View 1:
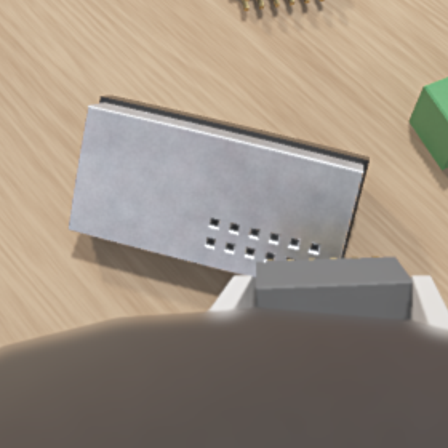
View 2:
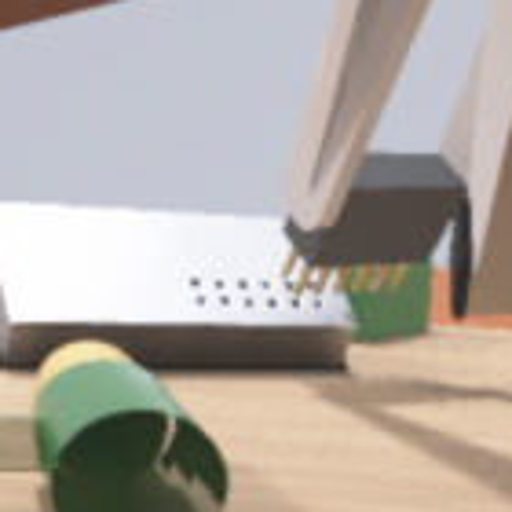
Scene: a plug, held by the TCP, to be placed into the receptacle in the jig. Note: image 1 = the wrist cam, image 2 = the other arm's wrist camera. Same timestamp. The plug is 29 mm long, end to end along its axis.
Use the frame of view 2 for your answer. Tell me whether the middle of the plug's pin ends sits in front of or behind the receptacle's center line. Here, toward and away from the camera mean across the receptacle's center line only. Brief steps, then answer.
View 2: leading end at [338, 282], receptacle at [258, 293]
View 1: leading end at [322, 271], receptacle at [262, 245]
Let g be the gap along the axis, d the offset away from view 2's camera, and s the offset to the right in view 2
s ≈ 14.5 mm
In view 2 it looks 7.7 mm out along the axis: 0.77 g + 0.64 d - 0.02 s = 7.7
In view 1 it looks -0.9 mm out along the axis: 0.28 g - 0.92 d + 0.27 s = -0.9
Solving: g = 4.8 mm, d = 6.7 mm
Answer: behind
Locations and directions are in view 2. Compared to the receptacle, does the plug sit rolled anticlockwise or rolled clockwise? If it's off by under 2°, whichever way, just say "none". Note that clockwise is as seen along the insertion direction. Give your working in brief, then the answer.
Across its leading end, its midline runs from [330, 271] to [346, 293]
Matched to the receptacle, that would run from [333, 271] to [343, 293]
So it's rolled about 14° anticlockwise
Answer: anticlockwise
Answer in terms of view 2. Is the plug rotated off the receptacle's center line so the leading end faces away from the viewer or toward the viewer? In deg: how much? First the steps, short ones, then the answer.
Leading end at [338, 282]
20 mm back along its center line: [378, 205]
If it were straight, that would be at [368, 207]
The difference has a component of 5.8 px away from the viewer
At about 2.97 px/mm, that's 5.8 / 2.97 = 2.0 mm
Its tail end leans asin(2.0 / 20) = 6° that way, so its leading end points toward the viewer
Answer: toward, 6°
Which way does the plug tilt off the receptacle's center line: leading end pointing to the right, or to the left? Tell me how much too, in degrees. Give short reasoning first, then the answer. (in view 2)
Leading end at [338, 282]
20 mm back along its center line: [378, 205]
If it were straight, that would be at [368, 207]
The difference has a component of 8.6 px to the right
At about 5.12 px/mm, that's 8.6 / 5.12 = 1.7 mm
Its tail end leans asin(1.7 / 20) = 5° that way, so its leading end points to the left
Answer: left, 5°
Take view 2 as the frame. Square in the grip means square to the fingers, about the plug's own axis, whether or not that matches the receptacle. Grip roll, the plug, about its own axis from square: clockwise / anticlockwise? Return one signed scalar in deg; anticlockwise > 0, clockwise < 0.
0
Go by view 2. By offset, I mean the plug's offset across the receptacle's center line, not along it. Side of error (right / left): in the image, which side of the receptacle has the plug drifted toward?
Right
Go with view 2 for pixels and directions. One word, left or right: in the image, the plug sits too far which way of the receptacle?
right
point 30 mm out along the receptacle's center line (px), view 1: [243, 282]
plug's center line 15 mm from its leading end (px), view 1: [328, 290]
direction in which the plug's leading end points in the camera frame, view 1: [-0.13, -0.23, 0.96]
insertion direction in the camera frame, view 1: [0.00, -0.25, 0.97]
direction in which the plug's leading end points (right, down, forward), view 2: [-0.42, 0.66, 0.63]
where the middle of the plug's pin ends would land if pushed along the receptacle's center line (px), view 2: [331, 299]
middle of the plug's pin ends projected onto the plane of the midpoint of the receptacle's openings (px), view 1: [323, 265]
